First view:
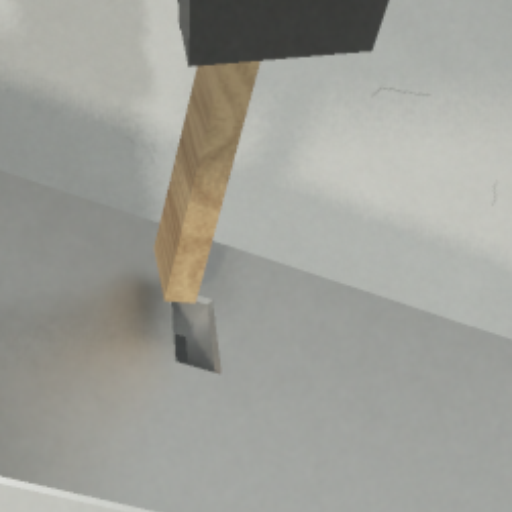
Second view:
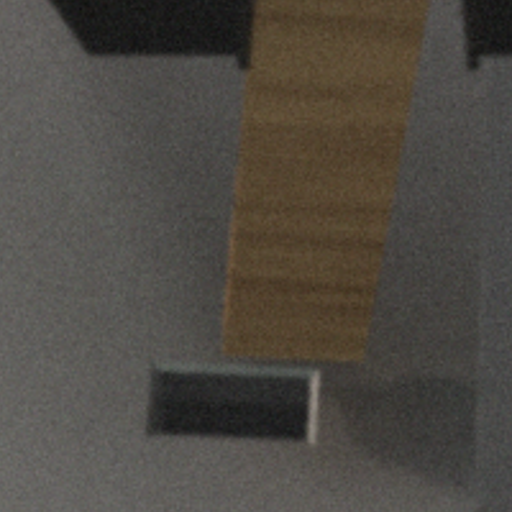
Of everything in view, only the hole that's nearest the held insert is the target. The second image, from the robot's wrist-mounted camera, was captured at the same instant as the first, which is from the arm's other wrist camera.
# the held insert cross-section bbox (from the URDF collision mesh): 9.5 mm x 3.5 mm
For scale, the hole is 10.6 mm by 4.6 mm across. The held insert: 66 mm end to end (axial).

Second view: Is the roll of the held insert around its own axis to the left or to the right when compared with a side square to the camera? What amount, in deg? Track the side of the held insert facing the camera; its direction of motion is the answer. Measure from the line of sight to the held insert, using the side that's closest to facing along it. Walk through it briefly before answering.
Across its leading end, its midline runs from (223,337) to (361,344)
Square to the camera, that would run from (223,331) to (361,350)
So it's rolled about 6° to the right
So: right, 6 deg

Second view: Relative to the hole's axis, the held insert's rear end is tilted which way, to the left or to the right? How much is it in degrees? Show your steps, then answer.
Leading end at (292,340)
30 mm back along its center line: (334,31)
If it were straight, that would be at (276,133)
The difference has a component of 71.7 px to the right
At about 17.98 px/mm, that's 71.7 / 17.98 = 4.0 mm
Its rear end leans asin(4.0 / 30) = 8° that way, so its leading end points to the left
So: right, 8 deg

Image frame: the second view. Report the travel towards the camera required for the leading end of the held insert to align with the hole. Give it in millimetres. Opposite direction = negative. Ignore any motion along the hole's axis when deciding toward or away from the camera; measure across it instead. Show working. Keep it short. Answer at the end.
The second view: leading end at (292,340), hole at (232,402)
The first view: leading end at (173,277), hole at (194,329)
Let g be the gap along the axis, d the offset away from the second view's camera, and s the offset to the right in the second view
s ≈ 4.6 mm
In the second view it looks 3.5 mm out along the axis: 0.36 g + 0.93 d - 0.04 s = 3.5
In the first view it looks 3.4 mm out along the axis: 0.79 g - 0.36 d + 0.49 s = 3.4
Solving: g = 2.8 mm, d = 2.9 mm
So: 2.9

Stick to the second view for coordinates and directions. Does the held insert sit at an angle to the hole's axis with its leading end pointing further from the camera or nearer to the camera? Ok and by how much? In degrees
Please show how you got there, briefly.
Leading end at (292,340)
30 mm back along its center line: (334,31)
If it were straight, that would be at (276,133)
The difference has a component of 103.2 px further from the camera
At about 15.8 px/mm, that's 103.2 / 15.8 = 6.5 mm
Its rear end leans asin(6.5 / 30) = 13° that way, so its leading end points nearer to the camera
So: nearer, 13 deg
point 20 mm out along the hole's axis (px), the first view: (281,198)
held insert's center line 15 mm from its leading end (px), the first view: (202,163)
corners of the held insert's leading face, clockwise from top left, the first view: (153,251), (182,253), (195,305), (163,303)
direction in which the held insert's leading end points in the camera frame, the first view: [-0.24, 0.84, 0.49]
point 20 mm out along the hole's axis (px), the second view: (213,285)
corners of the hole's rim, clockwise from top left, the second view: (158,368), (311,374), (307,437), (152,431)
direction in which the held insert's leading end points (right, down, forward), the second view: [-0.10, 0.58, 0.80]
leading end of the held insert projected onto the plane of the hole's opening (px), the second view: (294,356)
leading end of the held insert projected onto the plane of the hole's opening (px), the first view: (162,294)
